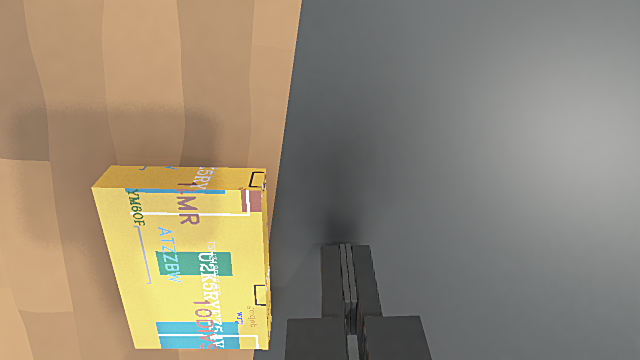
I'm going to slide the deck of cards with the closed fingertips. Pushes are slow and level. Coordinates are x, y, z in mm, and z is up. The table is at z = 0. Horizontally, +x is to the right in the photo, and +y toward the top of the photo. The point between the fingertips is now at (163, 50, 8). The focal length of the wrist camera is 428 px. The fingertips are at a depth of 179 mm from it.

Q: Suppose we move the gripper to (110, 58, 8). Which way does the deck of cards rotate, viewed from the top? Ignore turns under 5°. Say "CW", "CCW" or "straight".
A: CCW
